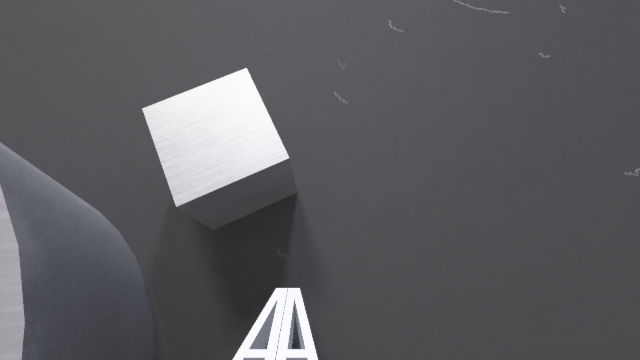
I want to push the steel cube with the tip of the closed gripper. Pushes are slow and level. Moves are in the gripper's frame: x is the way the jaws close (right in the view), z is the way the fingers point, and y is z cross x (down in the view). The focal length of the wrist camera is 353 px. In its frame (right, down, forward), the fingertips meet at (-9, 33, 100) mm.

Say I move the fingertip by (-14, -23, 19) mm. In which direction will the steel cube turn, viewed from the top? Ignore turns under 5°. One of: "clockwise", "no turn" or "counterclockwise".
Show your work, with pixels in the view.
The push goes from (288, 294) to (246, 195).
In the view, it goes mostly up.
The center of mass is at (228, 155). Projected to the push's height, it's at (233, 162).
The push's line passes through the center of mass.
Pushing up, through the center of mass, slides it with almost no turn.
Answer: no turn

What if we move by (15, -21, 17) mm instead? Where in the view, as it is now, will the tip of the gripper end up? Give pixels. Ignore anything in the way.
(339, 201)
